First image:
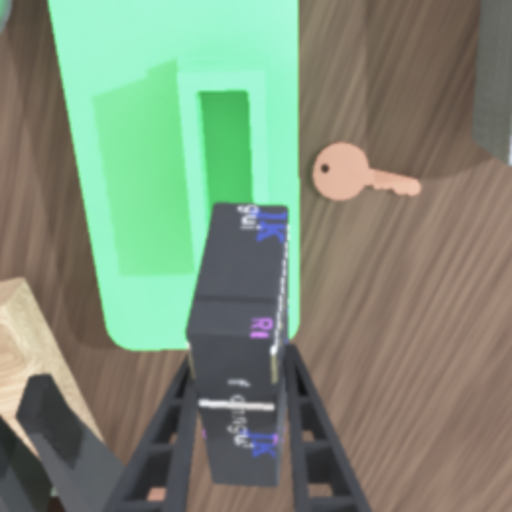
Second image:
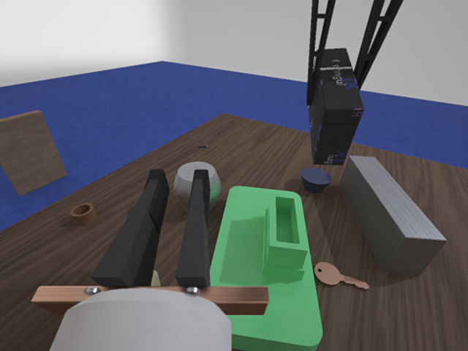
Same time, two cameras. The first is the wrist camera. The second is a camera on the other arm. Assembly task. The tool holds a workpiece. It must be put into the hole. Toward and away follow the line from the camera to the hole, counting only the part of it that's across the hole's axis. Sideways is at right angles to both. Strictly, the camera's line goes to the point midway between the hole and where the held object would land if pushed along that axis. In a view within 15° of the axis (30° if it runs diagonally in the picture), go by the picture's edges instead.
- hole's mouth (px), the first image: (227, 179)
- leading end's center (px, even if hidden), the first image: (256, 295)
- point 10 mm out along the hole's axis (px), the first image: (226, 185)
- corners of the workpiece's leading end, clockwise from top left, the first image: (216, 202), (286, 205), (287, 367), (233, 364)
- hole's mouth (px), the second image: (286, 217)
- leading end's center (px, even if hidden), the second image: (323, 132)
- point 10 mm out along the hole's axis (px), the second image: (288, 209)
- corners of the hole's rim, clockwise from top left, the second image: (275, 196), (294, 198), (299, 244), (276, 241)
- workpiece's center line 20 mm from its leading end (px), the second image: (329, 107)
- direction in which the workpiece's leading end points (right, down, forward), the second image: [0.12, 0.60, 0.79]
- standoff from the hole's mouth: 87 mm
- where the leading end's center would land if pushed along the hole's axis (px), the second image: (298, 226)
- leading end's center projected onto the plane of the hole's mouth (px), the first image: (256, 203)
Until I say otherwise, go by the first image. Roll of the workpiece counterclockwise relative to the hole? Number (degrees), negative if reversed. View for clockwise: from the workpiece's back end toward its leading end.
-1
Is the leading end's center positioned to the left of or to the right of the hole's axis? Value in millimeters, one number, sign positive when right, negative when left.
10
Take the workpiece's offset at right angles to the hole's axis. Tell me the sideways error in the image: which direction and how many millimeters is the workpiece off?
Right, 10 mm
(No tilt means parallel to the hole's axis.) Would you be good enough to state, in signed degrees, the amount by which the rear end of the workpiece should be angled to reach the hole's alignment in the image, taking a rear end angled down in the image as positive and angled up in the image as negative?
-20°
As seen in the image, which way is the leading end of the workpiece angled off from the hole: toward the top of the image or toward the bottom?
top
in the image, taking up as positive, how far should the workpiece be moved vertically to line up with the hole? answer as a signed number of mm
+9 mm
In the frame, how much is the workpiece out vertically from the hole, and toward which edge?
9 mm, toward the bottom edge
